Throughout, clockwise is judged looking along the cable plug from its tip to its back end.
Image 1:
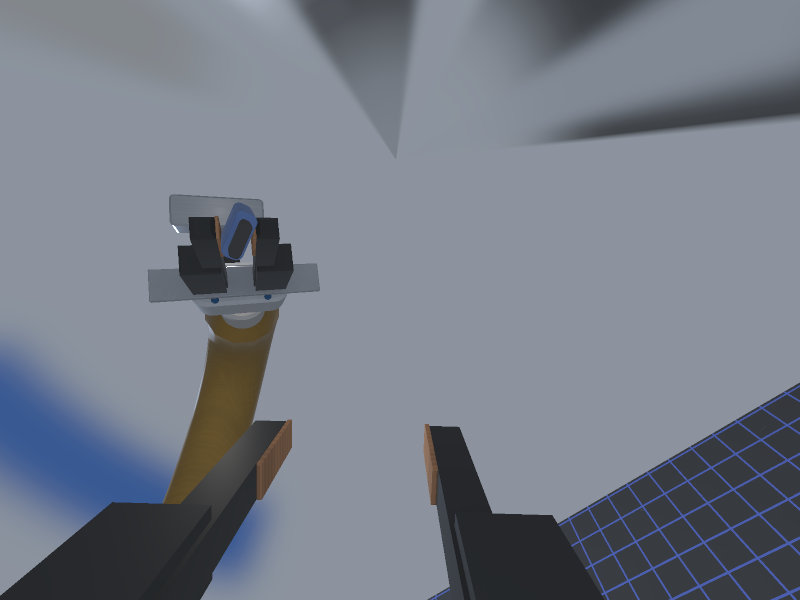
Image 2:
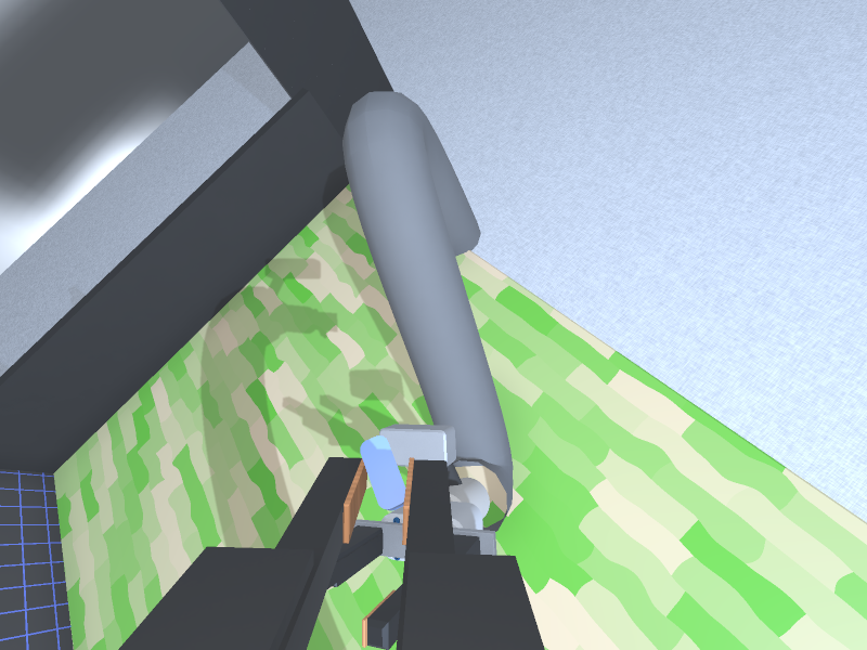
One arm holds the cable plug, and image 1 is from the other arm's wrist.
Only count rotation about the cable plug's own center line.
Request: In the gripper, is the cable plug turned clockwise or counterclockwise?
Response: Clockwise
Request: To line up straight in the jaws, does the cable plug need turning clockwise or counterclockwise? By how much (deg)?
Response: 25 degrees counterclockwise
